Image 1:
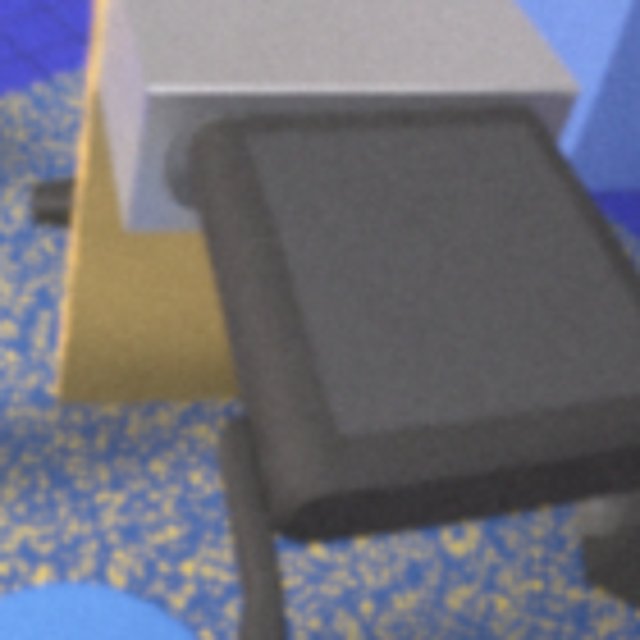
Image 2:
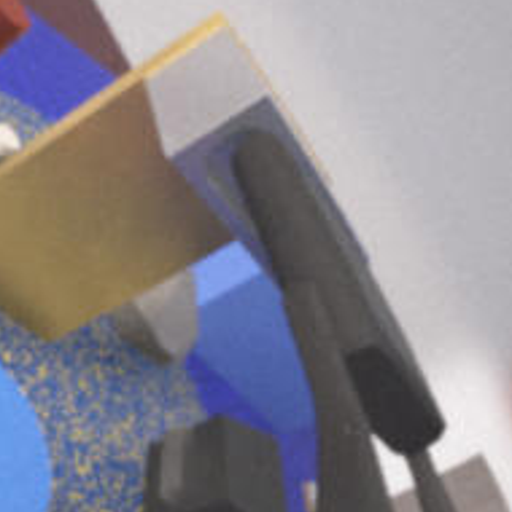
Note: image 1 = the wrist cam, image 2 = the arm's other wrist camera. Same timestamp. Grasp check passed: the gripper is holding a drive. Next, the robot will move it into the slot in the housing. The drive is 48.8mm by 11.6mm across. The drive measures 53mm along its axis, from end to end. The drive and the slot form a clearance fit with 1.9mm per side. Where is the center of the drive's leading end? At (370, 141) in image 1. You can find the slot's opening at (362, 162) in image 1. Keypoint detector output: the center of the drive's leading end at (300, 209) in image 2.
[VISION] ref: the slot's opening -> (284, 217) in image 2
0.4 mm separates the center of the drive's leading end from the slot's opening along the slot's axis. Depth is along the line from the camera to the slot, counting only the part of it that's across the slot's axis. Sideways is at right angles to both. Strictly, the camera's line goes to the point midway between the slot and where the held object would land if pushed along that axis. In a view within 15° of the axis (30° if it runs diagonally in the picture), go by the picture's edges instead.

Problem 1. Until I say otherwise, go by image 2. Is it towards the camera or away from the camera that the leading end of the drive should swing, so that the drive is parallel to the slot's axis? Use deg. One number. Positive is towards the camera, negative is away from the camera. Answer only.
+0.7
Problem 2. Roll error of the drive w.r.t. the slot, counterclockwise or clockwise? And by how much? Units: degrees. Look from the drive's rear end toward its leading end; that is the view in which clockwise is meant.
2.8° counterclockwise
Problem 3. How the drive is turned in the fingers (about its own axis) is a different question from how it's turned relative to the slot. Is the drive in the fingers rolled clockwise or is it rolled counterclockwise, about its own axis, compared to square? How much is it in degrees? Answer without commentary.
0.0°
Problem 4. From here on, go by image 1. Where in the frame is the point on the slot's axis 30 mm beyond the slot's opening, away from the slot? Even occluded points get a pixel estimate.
(438, 338)
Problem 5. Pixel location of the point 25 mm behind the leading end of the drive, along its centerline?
(435, 281)
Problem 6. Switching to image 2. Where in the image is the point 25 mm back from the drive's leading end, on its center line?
(340, 290)
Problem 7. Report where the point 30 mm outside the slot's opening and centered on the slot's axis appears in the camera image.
(328, 320)
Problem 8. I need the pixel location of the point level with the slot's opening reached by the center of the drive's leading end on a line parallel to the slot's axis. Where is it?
(299, 208)
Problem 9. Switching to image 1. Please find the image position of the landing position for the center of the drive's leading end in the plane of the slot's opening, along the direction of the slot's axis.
(369, 139)
